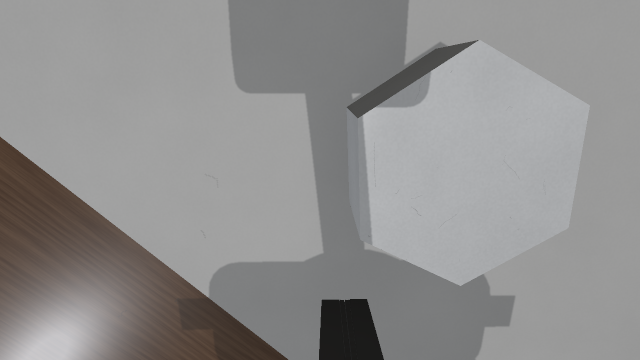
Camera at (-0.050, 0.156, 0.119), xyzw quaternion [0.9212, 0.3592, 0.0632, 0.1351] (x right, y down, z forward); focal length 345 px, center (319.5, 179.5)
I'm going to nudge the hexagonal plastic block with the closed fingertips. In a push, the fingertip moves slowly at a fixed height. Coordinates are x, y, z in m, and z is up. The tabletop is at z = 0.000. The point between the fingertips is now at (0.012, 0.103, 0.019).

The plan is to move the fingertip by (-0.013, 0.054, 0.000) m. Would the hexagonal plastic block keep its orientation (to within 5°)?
Yes.
